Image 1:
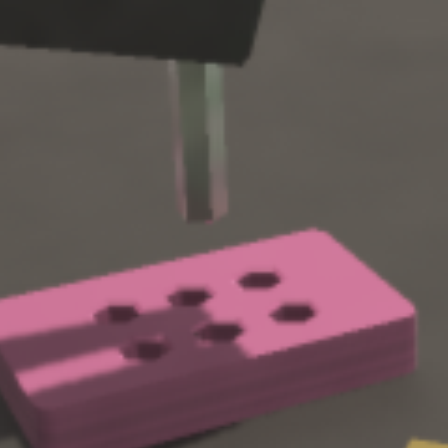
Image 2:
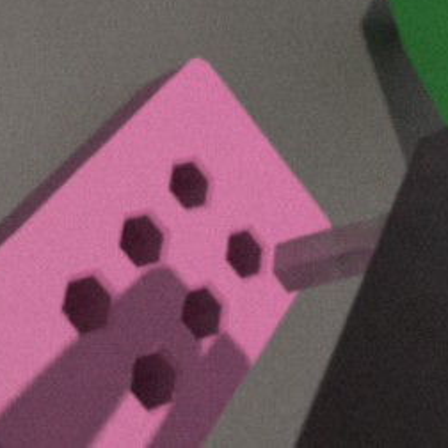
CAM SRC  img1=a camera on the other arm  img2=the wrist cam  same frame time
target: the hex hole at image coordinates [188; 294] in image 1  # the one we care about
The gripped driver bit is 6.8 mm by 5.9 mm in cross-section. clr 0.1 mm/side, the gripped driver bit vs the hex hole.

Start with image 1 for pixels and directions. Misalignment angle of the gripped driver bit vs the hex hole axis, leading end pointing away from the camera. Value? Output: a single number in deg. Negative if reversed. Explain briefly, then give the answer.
Leading end at (202, 214)
20 mm back along its center line: (195, 73)
If it were straight, that would be at (189, 70)
The difference has a component of 3.5 px toward the camera
At about 2.45 px/mm, that's 3.5 / 2.45 = 1.4 mm
Its rear end leans asin(1.4 / 20) = 4° that way, so its leading end points away from the camera
So: 4
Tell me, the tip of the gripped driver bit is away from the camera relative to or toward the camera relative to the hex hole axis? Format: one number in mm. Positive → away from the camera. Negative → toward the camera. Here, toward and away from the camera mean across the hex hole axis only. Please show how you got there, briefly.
Image 1: leading end at (202, 214), hex hole at (188, 294)
Image 2: leading end at (287, 266), hex hole at (144, 239)
Let g be the gap along the axis, d the offset away from image 1's camera, and s the offset to the right in image 1
s ≈ 3.1 mm
In image 1 it looks 10.6 mm out along the axis: 0.9 g + 0.44 d = 10.6
In image 2 it looks 9.4 mm across the axis (down is positive): -1.0 d - 0.07 s = 9.4
Solving: g = 16.5 mm, d = -9.6 mm
So: -9.6
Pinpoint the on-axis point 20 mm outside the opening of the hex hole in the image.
(175, 166)
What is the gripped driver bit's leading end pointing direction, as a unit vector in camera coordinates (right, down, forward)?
[-0.03, 0.82, 0.58]
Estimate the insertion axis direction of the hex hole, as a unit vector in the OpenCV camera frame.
[0.02, 0.85, 0.52]
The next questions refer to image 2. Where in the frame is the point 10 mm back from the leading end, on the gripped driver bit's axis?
(354, 248)
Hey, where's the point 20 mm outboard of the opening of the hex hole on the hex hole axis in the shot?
(258, 192)
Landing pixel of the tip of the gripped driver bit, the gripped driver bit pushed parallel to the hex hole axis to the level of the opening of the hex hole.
(193, 300)
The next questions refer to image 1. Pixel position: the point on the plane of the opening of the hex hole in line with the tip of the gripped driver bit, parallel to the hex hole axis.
(212, 322)
